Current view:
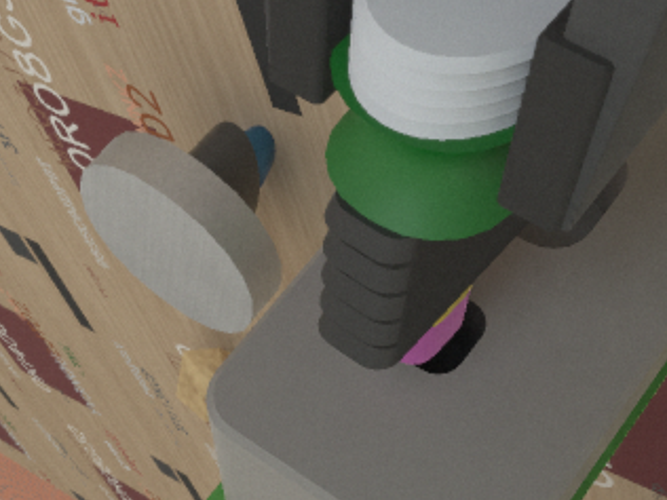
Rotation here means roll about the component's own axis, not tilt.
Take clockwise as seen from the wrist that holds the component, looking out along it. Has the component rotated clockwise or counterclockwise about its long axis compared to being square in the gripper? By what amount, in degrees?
clockwise, 3°
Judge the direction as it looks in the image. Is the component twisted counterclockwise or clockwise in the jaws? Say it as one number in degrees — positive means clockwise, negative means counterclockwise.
3
